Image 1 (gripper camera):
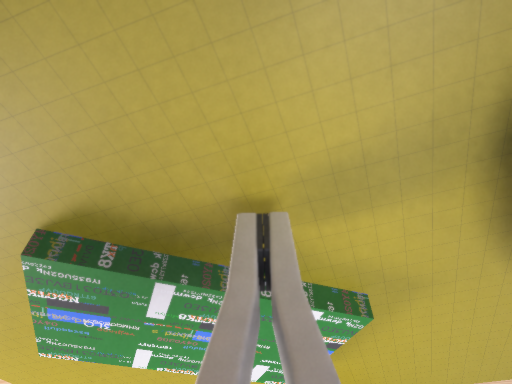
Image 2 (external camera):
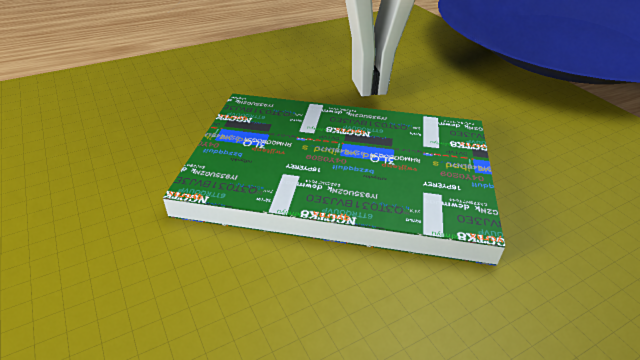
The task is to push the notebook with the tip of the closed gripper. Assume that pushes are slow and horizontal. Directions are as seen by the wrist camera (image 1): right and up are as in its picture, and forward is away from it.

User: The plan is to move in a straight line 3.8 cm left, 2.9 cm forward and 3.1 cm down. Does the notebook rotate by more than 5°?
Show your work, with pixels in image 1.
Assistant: The push goes from (263, 235) to (175, 298).
In image 1, it goes mostly left.
The center of mass is at (195, 326). Projected to the push's height, it's at (194, 331).
The push's line passes above the center of mass.
Pushing left, above the center of mass, turns it counterclockwise.
Answer: Yes.
